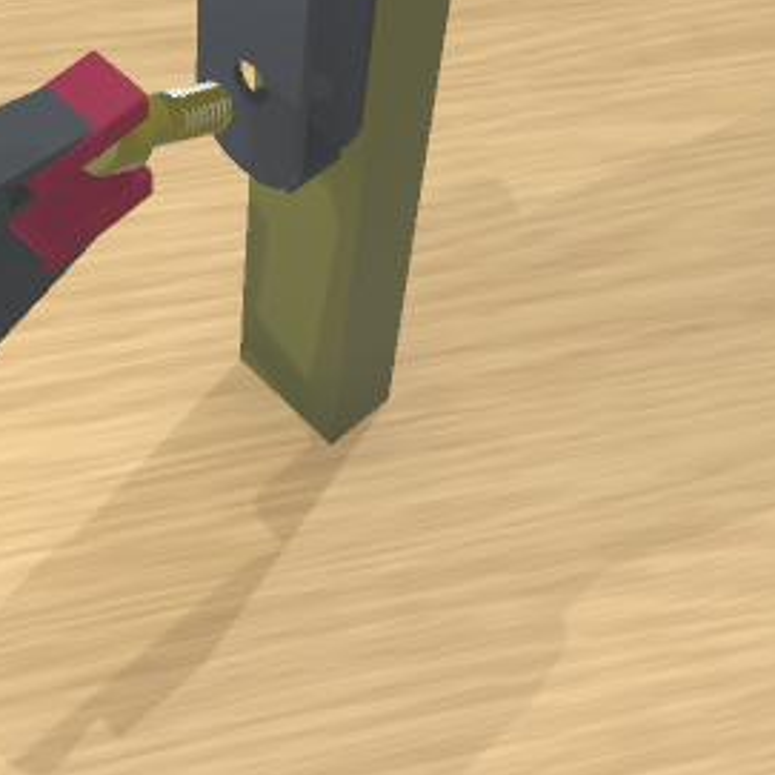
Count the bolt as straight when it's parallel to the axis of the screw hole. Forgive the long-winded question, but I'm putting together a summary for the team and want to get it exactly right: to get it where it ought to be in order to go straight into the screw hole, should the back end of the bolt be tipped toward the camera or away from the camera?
Away
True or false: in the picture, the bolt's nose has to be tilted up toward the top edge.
True
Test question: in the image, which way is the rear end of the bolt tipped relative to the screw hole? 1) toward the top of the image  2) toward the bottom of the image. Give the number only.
1
